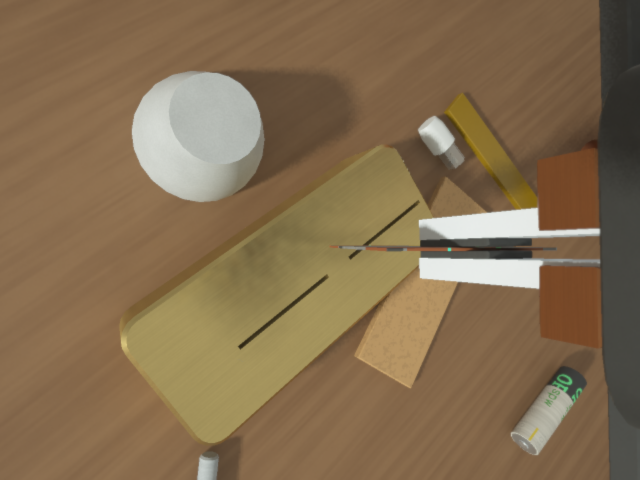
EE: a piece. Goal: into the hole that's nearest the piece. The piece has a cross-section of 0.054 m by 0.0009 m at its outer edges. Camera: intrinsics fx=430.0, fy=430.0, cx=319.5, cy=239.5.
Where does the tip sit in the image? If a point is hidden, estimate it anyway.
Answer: (383, 246)
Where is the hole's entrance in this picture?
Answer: (385, 228)
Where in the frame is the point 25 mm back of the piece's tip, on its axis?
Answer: (401, 247)
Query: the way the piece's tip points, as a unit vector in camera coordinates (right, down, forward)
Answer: [-0.17, 0.00, 0.99]
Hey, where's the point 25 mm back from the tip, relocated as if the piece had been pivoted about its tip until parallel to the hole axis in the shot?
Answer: (415, 245)
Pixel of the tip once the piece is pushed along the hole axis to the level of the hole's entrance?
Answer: (365, 246)
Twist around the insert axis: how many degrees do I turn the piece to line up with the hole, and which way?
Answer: 35°, counterclockwise
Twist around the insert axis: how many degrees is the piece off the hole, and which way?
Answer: 35°, clockwise
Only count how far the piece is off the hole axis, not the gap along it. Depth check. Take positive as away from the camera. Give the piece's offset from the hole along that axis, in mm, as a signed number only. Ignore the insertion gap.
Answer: -13
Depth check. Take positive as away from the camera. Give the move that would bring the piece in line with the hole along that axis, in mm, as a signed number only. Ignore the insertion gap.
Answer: +13
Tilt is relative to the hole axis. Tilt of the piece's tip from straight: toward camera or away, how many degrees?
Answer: Away, 16°
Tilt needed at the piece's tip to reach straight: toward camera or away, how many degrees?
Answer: Toward, 16°
